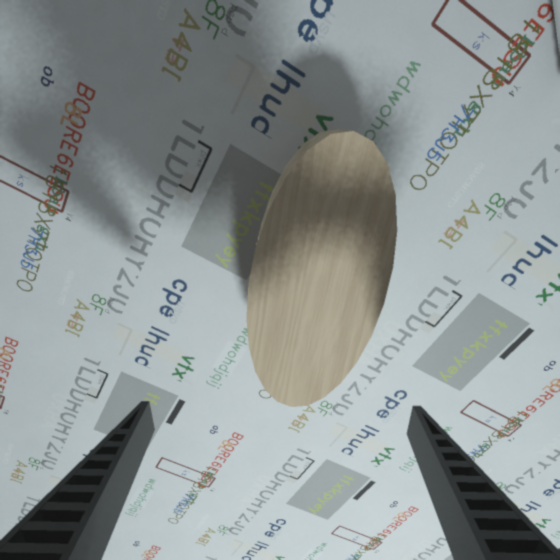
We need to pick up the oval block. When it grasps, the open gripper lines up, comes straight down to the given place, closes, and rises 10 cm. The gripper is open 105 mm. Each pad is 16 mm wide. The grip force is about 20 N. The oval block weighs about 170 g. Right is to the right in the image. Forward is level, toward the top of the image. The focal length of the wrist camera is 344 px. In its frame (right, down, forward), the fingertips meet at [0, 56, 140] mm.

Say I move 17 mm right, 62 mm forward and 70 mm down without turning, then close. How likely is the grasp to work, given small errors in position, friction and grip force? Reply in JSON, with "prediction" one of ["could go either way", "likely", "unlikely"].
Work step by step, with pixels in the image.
Open fingertips: [214, 223] and [416, 225]
Their height above the table: 8 mm
Way in: clear.
The fingers overlap it by 34 mm from their tips.
Width at the pads: 61 mm
Once gripped, the pads press on it about 5° from head-on.
Weight: about 170 g
Center of mass: [313, 275], 23 mm horizontally from the middle of where it's gripped
The pads can hold that.
Answer: {"prediction": "likely"}

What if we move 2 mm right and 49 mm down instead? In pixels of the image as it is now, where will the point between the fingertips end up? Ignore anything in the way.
[285, 346]

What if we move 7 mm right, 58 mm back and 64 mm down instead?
[291, 408]

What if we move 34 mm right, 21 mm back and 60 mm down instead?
[339, 365]
